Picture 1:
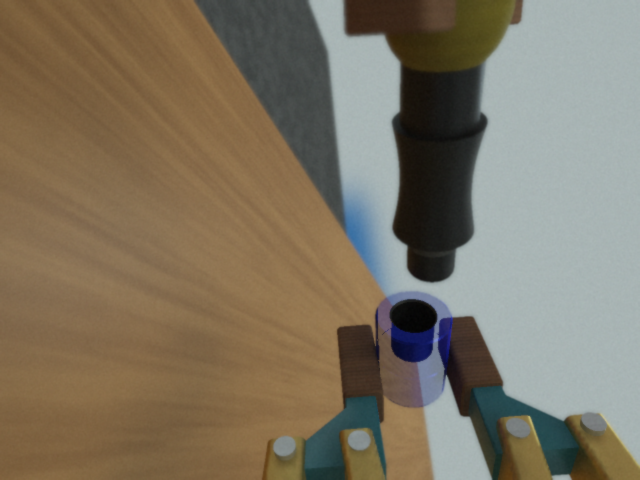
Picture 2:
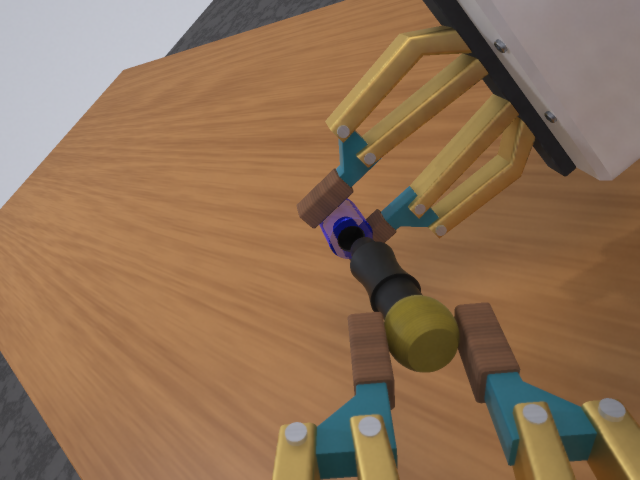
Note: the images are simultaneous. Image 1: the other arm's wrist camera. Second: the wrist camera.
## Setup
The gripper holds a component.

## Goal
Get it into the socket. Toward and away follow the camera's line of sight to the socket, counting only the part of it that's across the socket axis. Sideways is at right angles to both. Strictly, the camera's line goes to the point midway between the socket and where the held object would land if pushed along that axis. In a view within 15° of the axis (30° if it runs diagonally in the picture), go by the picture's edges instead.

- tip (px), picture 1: (430, 267)
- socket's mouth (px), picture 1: (413, 315)
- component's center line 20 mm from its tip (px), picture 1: (434, 186)
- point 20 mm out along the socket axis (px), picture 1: (416, 248)
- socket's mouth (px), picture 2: (351, 239)
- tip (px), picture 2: (363, 249)
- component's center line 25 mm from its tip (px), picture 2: (386, 283)
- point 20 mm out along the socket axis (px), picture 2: (365, 262)
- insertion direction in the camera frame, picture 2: [-0.19, -0.42, 0.89]
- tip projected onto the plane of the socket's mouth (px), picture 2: (351, 230)
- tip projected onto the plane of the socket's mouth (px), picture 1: (426, 322)

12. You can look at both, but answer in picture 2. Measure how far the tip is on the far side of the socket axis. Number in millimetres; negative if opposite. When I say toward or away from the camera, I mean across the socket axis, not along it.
-3.1

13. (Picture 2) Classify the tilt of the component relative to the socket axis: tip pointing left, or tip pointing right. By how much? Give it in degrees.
1° left
